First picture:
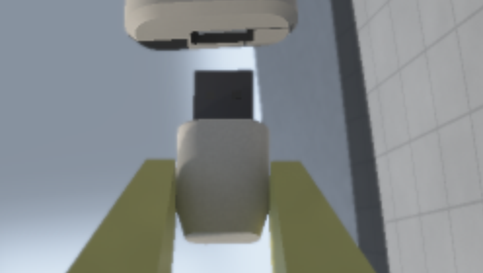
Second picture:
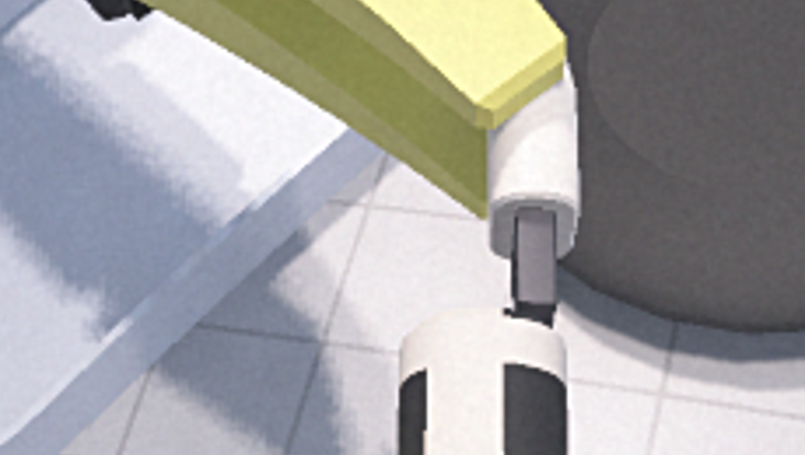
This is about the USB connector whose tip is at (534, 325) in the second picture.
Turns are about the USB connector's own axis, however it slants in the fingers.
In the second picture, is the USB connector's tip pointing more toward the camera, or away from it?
Toward
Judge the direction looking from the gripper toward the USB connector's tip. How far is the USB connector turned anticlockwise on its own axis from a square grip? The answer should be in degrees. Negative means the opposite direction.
+3
